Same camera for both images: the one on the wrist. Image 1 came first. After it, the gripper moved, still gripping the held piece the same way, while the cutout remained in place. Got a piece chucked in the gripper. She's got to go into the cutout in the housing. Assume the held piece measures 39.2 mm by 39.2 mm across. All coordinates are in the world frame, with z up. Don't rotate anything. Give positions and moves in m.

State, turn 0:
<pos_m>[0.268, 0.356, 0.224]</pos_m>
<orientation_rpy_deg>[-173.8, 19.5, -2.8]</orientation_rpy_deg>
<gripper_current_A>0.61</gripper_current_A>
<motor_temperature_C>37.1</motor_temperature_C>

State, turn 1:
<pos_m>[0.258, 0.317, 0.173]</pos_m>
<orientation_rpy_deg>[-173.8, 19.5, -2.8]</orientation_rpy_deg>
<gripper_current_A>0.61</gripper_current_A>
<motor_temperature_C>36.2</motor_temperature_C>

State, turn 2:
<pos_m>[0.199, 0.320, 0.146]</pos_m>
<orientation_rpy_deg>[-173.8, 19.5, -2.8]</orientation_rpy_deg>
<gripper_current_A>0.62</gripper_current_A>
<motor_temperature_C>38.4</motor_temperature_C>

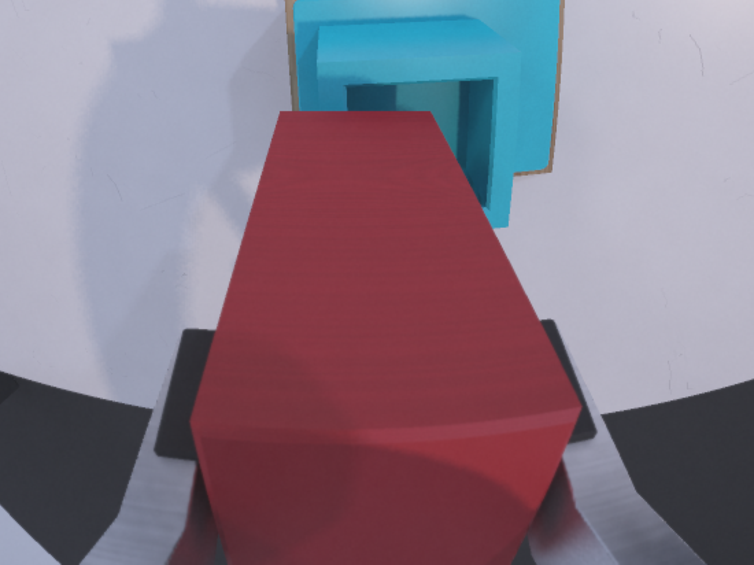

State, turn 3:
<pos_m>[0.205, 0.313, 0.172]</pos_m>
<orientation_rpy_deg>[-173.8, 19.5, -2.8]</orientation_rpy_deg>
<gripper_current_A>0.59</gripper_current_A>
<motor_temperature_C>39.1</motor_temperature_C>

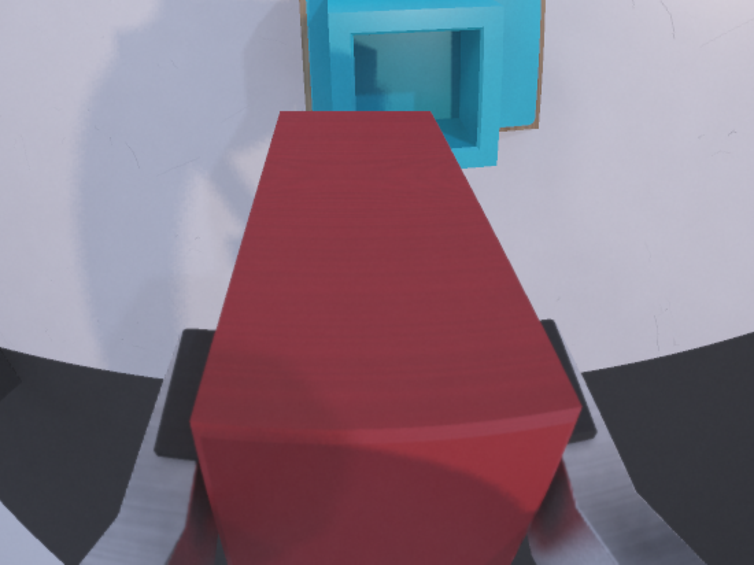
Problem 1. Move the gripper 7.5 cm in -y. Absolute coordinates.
[0.205, 0.238, 0.172]
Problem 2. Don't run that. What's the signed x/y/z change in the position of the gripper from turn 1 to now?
[-0.053, -0.004, -0.001]
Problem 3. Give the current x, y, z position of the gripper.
[0.205, 0.313, 0.172]
